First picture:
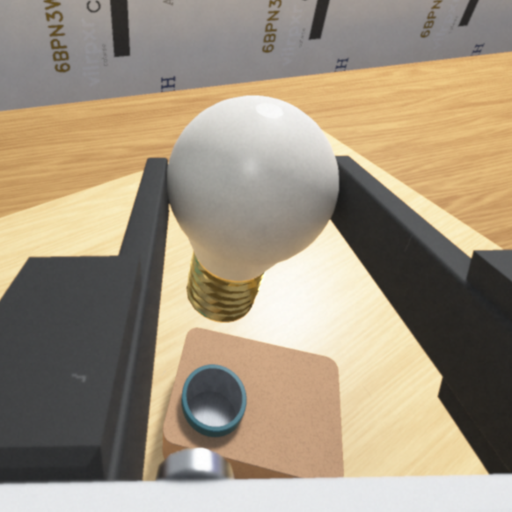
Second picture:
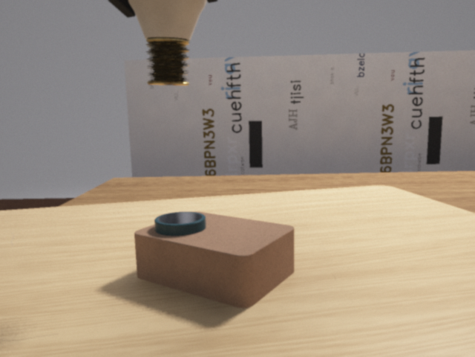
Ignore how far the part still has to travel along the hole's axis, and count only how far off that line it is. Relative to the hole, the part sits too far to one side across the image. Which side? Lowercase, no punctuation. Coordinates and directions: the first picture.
left

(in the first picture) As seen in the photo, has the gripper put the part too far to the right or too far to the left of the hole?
It has put it too far to the left.

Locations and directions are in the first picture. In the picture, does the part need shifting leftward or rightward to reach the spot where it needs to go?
It needs shifting rightward.

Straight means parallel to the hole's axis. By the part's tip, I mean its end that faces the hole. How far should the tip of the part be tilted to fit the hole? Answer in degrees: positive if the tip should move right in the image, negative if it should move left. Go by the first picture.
+4°
